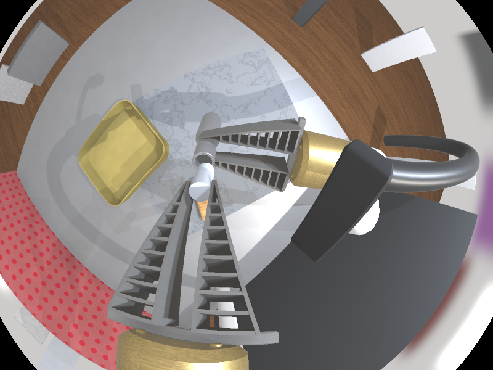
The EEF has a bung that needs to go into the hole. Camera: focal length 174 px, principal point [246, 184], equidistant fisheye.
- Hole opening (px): [203, 162]
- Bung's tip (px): [205, 170]
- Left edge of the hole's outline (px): [194, 160]
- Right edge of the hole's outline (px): [212, 163]
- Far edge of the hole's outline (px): [202, 169]
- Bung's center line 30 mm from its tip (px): [200, 190]
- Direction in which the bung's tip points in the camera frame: [-0.08, -0.53, 0.85]
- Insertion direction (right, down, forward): [-0.10, -0.65, 0.75]
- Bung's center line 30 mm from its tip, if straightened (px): [202, 195]
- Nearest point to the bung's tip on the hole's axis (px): [202, 169]
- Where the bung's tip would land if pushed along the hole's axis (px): [206, 162]
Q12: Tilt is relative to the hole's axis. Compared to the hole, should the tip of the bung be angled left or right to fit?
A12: Left.
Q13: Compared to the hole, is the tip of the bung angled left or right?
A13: Right.
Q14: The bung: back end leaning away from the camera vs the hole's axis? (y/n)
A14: No
